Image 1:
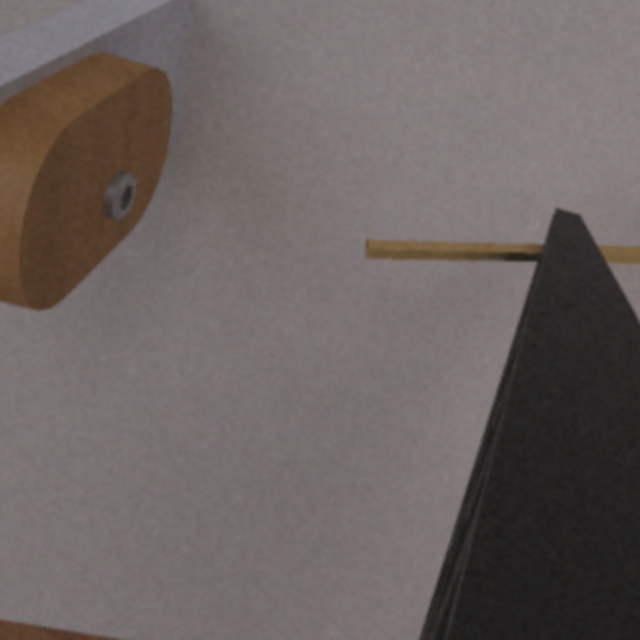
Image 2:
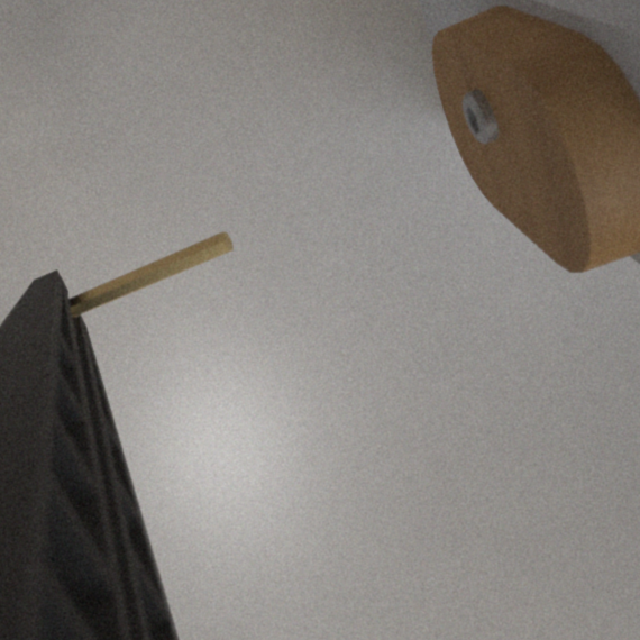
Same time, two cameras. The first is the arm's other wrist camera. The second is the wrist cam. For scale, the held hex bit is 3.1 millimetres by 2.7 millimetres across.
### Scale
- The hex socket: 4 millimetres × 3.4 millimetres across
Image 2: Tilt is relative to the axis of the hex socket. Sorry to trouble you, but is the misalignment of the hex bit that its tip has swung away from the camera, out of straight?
No
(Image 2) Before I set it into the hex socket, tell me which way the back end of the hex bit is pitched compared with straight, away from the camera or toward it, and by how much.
Away from the camera by 16.6°
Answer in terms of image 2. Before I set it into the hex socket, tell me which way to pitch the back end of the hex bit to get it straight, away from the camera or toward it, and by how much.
Toward the camera by 16.6°
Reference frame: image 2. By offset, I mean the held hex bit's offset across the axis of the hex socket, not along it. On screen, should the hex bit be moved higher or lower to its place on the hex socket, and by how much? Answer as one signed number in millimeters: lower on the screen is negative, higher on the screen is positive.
+2.7 mm
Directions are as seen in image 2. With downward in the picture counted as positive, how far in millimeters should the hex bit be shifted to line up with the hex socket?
-2.7 mm
